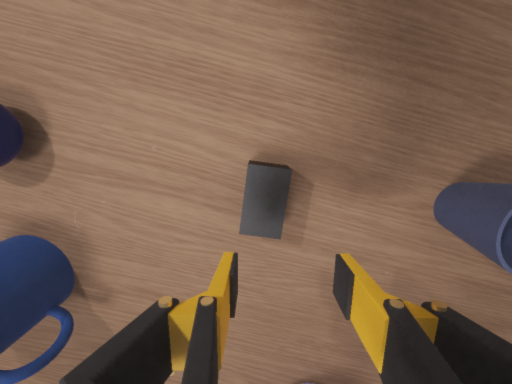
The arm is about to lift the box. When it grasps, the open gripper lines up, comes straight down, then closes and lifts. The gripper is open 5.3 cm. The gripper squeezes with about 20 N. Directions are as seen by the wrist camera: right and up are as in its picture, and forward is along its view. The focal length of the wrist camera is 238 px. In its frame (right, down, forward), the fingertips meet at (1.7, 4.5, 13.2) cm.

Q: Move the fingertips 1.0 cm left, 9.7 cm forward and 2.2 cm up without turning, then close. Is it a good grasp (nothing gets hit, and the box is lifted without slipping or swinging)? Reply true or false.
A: true

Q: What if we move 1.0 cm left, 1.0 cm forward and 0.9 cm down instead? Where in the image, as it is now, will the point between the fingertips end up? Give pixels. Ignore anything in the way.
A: (266, 282)

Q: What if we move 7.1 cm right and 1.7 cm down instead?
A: (414, 303)

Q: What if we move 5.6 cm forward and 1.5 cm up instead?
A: (277, 229)

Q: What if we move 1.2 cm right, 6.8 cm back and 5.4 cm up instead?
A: (363, 157)
